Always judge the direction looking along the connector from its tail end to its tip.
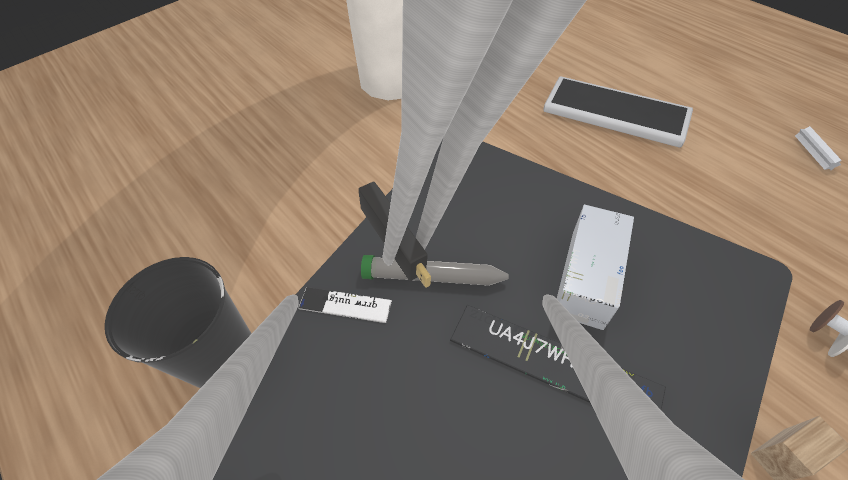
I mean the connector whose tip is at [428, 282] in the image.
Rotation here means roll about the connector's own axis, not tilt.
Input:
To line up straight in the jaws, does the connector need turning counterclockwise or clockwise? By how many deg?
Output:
counterclockwise, 17°

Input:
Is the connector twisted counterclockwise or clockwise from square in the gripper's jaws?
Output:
clockwise
